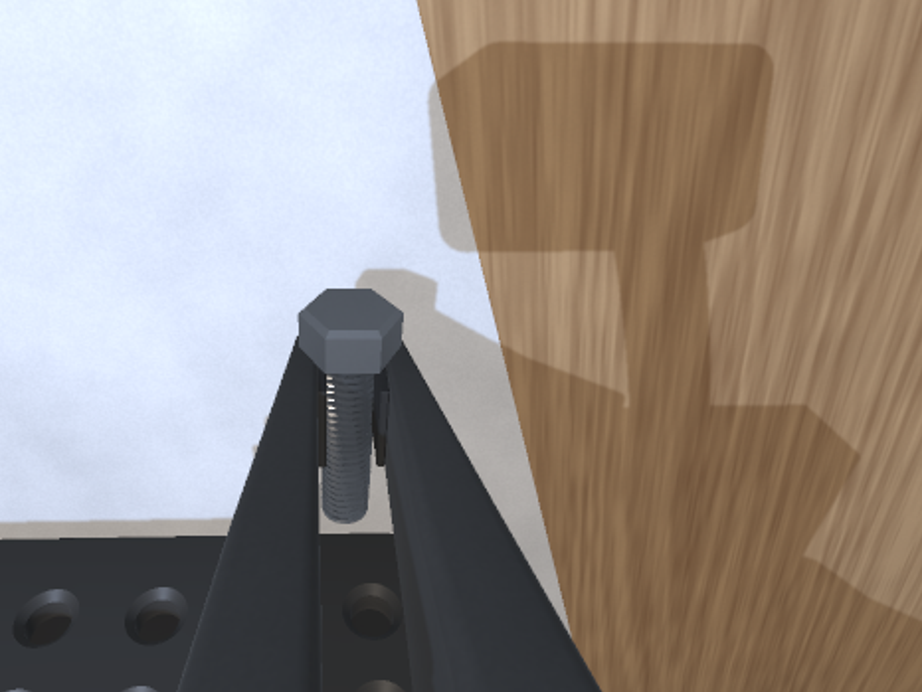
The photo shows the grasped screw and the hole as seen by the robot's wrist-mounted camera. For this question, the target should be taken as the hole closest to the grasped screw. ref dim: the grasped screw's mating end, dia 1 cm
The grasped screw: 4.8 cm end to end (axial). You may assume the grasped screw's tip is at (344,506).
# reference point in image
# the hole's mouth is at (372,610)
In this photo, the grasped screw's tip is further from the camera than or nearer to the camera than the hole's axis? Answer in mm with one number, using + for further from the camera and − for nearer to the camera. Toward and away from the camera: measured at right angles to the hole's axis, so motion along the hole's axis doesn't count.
-2.4
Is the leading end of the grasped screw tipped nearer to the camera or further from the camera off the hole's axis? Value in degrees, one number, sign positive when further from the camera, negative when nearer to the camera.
0
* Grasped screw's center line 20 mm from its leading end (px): (347,433)
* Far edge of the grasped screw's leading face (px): (346,488)
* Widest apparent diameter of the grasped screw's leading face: 46 px
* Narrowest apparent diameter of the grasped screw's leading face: 37 px
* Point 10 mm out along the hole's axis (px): (374,584)
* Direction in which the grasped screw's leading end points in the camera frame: [-0.01, 0.87, 0.50]
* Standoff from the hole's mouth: 38.2 mm
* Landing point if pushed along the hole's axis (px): (340,617)
